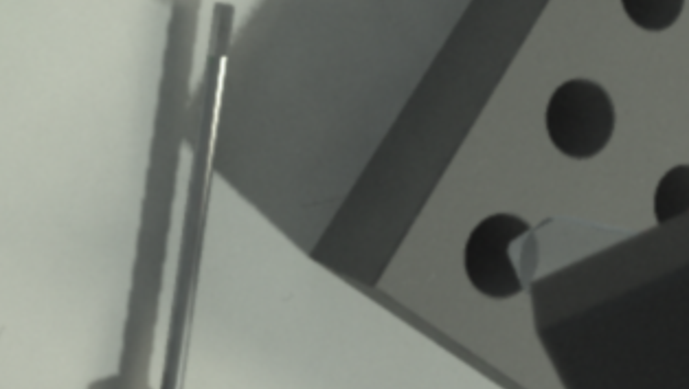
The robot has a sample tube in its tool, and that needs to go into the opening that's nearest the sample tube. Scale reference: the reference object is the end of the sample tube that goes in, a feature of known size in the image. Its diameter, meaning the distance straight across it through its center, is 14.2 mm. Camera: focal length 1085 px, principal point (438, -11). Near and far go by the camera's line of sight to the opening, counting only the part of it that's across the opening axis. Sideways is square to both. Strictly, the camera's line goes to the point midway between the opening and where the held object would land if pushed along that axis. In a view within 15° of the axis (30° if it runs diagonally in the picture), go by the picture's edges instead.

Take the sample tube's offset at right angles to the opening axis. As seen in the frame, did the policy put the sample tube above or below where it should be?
Above

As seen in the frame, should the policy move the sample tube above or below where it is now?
Below

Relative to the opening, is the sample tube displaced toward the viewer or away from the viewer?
Toward the viewer

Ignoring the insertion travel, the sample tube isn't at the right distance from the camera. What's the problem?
It's too close to the camera.
